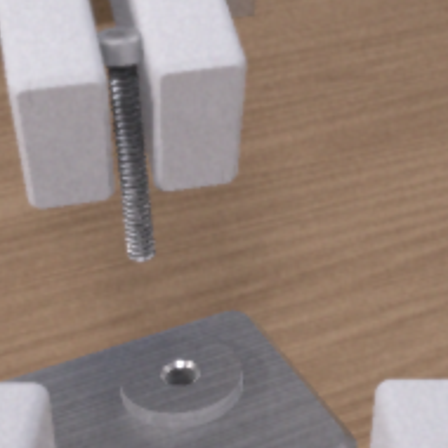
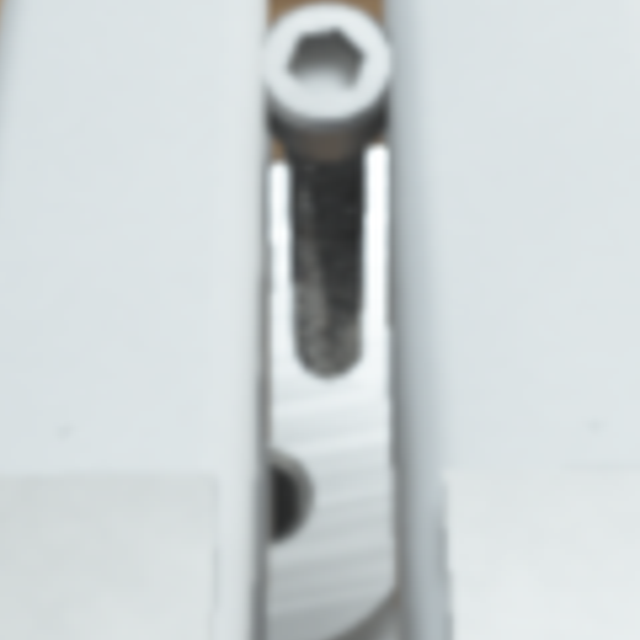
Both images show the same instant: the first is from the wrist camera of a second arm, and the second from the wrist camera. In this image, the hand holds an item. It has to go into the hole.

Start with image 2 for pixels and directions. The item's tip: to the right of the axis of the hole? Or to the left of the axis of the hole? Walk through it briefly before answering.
Leading end at (329, 347), hole at (262, 496)
Gap along the axis ≈ 21.6 mm
Pushed straight in, it lands at (315, 502)
Its miss has a component of 53.4 px to the right
Scale that way ≈ 16.74 px/mm
Offset = 53.4 / 16.74 = 3.2 mm
Answer: right
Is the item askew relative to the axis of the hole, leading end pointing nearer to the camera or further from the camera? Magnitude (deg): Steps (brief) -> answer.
If it were straight, the item would be seen about 25° from end-on
It's seen about 22° from end-on
Its tail end leans 25 - 22 = 3° nearer to the camera, so its leading end points further from the camera
Answer: further, 3°
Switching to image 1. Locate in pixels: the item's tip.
(141, 255)
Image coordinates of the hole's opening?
(180, 373)
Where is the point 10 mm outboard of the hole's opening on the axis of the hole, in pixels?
(173, 319)
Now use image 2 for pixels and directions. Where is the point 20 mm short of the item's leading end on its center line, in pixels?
(327, 177)
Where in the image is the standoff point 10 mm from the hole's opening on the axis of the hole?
(265, 428)
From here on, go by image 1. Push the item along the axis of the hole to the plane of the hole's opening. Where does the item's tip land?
(159, 375)
